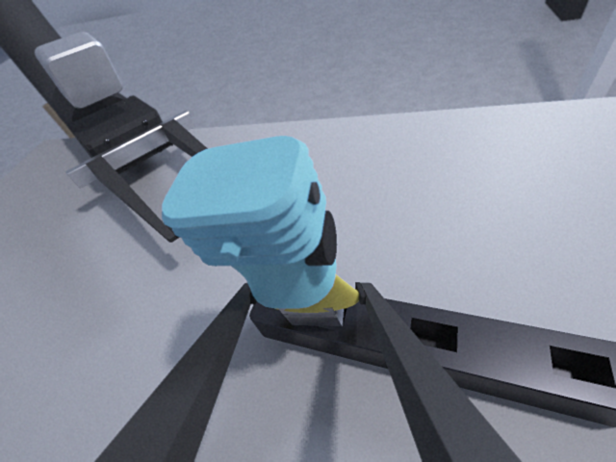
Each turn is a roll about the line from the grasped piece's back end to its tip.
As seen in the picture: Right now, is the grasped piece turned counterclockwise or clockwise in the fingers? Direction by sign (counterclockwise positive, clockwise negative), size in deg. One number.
-9
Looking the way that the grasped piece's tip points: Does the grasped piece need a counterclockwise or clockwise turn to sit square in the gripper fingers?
counterclockwise
